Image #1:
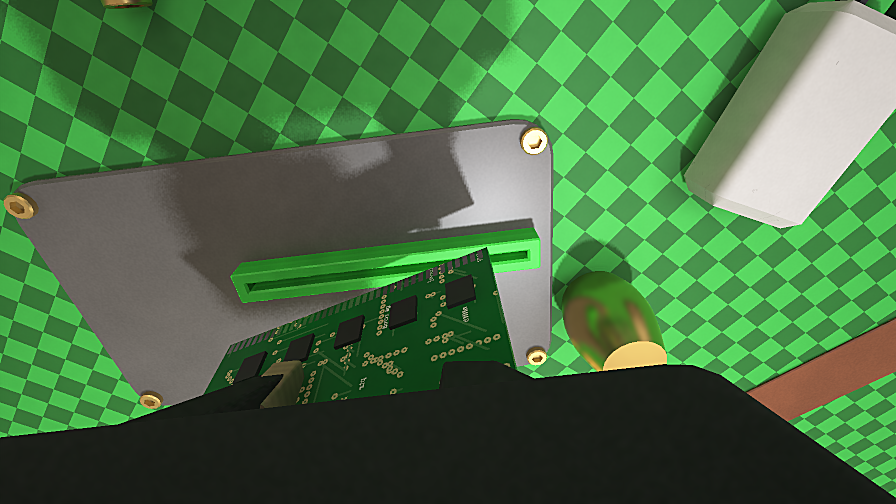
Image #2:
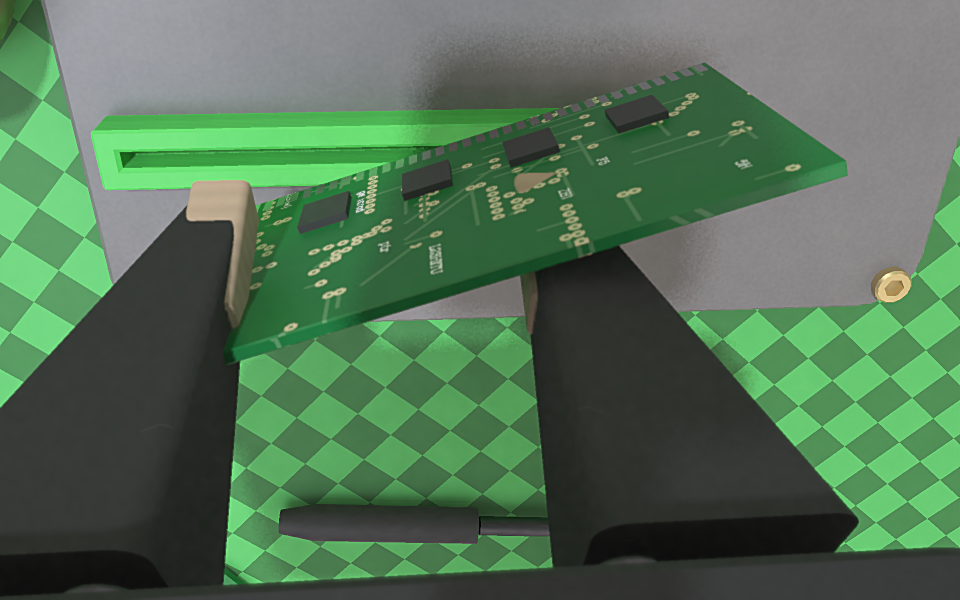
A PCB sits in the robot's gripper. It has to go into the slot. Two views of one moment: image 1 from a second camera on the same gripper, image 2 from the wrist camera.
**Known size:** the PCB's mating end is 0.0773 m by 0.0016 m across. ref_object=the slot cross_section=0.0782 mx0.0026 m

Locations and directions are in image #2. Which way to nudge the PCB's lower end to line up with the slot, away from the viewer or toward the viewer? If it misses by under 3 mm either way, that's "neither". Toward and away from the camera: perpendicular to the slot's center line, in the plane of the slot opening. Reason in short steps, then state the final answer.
Image #2: leading end at (445,150), slot at (382,156)
Image #1: leading end at (351,300), slot at (386,272)
Let g be the gap along the axis, d the offset away from image #2's camera, and s the offset to the right in image #2
s ≈ 9.3 mm
In image #2 it looks -1.7 mm out along the axis: 0.37 g + 0.92 d - 0.09 s = -1.7
In image #1 it looks 9.0 mm out along the axis: 0.54 g - 0.81 d + 0.25 s = 9.0
Solving: g = 6.8 mm, d = -3.7 mm
Final answer: away
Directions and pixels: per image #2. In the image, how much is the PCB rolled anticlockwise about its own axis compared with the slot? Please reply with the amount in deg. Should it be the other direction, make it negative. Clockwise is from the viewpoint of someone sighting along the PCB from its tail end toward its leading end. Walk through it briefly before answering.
Across its leading end, its midline runs from (207,225) to (693,71)
Matched to the slot, that would run from (184,155) to (696,144)
So it's rolled about 17° anticlockwise
Final answer: +17
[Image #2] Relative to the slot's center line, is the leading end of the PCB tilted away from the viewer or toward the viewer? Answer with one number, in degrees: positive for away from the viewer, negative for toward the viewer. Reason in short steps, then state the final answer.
If it were straight, the PCB would be seen about 21° from end-on
It's seen about 17° from end-on
Its tail end leans 21 - 17 = 4° toward the viewer, so its leading end points away from the viewer
Final answer: +4
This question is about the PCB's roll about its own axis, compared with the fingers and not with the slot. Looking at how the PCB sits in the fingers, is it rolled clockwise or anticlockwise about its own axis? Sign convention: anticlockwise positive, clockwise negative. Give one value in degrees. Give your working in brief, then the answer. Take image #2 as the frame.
Across its leading end, its midline runs from (207,225) to (693,71)
Square in the fingers, that would run from (184,155) to (696,144)
So it's rolled about 17° anticlockwise
Final answer: +17
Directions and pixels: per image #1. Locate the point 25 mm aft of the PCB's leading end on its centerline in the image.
(333,376)
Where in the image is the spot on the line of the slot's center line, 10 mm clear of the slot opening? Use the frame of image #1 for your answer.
(383,293)
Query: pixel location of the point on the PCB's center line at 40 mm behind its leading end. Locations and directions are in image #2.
(459,267)
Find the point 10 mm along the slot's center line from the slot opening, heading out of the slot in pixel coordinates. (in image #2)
(380,182)
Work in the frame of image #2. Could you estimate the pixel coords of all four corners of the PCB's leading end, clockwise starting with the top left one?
(204,221), (692,65), (694,76), (209,230)
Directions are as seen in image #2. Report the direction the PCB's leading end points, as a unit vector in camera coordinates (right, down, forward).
[-0.07, -0.46, 0.89]
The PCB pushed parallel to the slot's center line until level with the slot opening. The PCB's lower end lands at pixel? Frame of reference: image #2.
(443,133)
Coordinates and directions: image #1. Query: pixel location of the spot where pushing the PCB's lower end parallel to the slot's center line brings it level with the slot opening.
(355,286)
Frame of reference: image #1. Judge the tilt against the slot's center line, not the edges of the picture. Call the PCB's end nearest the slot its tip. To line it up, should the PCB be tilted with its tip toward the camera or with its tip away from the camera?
Tilt it 4° with its tip away from the camera.
